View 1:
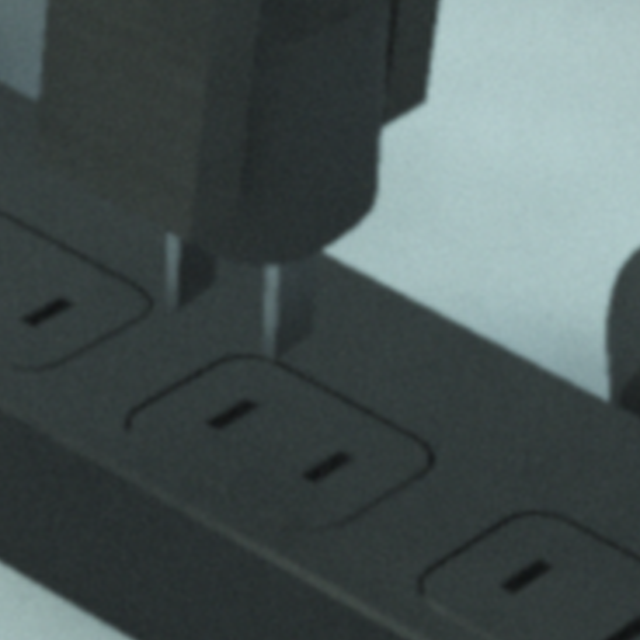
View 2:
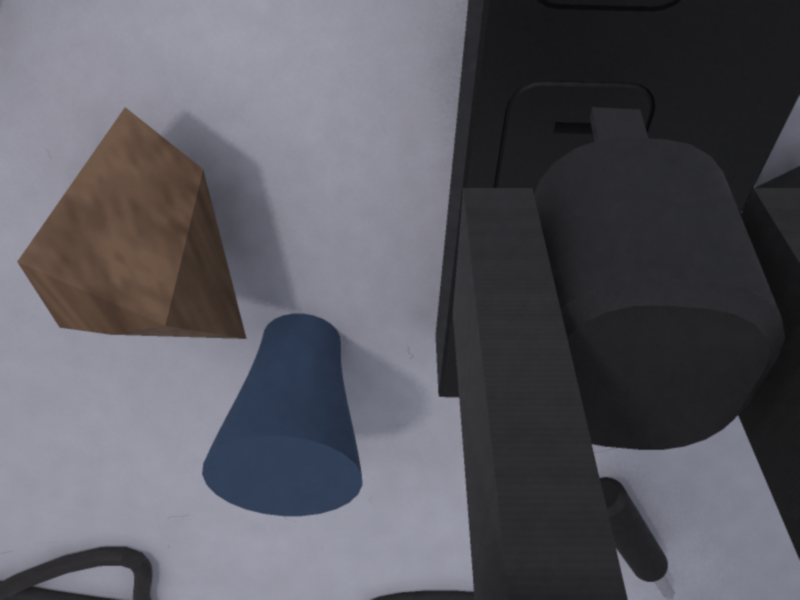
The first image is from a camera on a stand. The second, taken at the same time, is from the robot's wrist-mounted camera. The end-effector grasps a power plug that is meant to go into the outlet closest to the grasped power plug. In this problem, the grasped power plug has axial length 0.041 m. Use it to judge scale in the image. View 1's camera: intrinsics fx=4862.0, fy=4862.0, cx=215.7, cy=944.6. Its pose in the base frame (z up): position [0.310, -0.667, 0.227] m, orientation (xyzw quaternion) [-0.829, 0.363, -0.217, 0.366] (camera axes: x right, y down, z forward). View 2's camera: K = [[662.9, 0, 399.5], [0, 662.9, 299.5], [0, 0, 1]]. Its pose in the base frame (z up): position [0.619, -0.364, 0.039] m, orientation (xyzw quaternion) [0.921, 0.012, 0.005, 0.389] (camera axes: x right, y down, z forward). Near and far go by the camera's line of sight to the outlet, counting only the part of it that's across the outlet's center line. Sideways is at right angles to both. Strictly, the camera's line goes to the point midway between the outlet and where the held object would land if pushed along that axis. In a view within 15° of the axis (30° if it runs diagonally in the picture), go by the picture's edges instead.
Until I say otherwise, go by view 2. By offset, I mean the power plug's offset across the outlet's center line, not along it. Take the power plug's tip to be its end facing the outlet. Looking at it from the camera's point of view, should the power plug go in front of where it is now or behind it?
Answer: behind
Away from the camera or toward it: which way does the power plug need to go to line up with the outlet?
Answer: away
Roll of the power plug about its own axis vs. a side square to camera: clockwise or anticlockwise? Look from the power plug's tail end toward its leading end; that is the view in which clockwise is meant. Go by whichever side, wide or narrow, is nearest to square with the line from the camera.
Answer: Clockwise
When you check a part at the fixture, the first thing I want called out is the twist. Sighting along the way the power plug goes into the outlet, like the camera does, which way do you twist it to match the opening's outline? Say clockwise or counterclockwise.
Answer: clockwise
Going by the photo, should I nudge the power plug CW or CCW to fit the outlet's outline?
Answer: Nudge it 2° CW.
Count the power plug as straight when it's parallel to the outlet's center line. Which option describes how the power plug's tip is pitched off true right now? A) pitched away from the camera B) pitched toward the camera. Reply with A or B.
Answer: A
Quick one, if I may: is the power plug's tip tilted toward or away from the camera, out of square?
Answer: Away
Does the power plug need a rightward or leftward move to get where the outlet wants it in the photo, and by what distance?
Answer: Leftward, 5.5 mm
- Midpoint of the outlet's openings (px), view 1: (280, 440)
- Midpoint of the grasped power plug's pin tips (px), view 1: (238, 322)
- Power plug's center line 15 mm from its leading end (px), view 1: (243, 201)
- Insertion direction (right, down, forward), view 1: [-0.09, 0.76, 0.64]
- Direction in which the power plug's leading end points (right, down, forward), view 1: [-0.03, 0.71, 0.70]
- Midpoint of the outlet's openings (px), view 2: (567, 163)
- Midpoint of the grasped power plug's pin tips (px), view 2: (604, 152)
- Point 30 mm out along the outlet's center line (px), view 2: (608, 296)
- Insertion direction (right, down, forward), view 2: [0.00, -0.72, 0.70]
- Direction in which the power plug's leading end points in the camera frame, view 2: [0.11, -0.71, 0.69]
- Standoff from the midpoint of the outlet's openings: 9.5 mm
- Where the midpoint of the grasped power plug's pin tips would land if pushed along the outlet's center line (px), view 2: (590, 117)
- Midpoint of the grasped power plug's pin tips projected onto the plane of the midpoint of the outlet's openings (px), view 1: (230, 399)
